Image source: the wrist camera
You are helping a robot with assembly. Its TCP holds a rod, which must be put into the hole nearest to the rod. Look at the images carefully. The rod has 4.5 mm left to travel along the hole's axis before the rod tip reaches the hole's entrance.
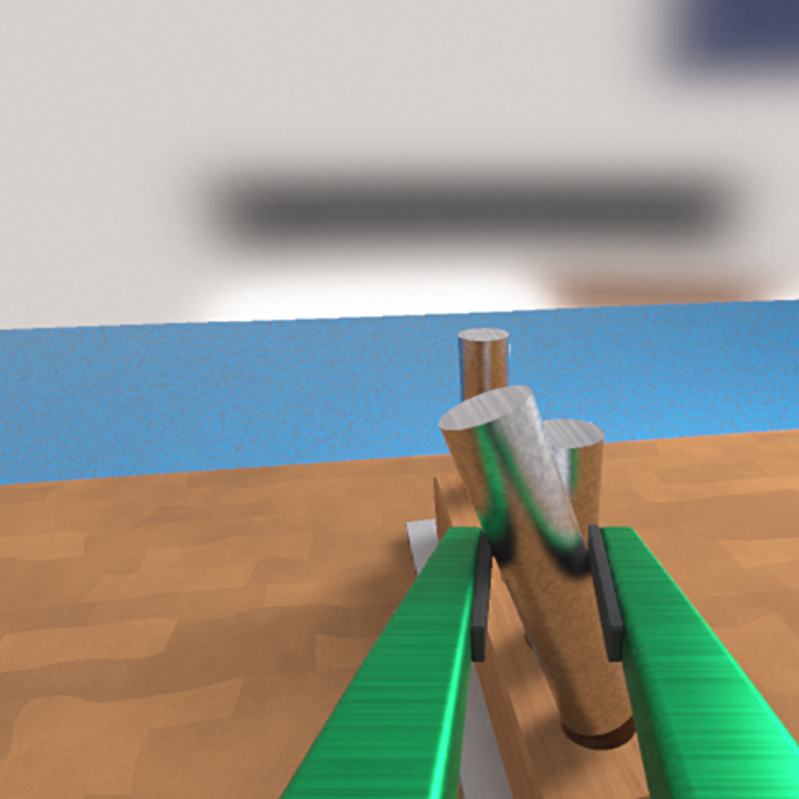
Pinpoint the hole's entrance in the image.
[597, 719]
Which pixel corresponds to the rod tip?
[598, 704]
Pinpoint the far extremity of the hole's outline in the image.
[599, 692]
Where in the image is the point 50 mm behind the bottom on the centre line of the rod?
[525, 513]
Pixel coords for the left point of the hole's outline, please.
[558, 715]
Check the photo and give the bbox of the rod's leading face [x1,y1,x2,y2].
[561, 676, 637, 735]
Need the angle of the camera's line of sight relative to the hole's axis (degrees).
44.8°
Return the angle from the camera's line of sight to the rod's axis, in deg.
47.1°
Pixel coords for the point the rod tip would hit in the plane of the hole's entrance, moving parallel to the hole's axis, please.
[597, 719]
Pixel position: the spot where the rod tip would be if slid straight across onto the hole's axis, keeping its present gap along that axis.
[598, 704]
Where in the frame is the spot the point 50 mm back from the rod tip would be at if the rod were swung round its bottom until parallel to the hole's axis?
[614, 502]
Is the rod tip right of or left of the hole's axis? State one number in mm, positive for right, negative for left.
0.0
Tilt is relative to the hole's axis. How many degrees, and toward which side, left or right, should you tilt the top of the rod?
18.9 degrees, right
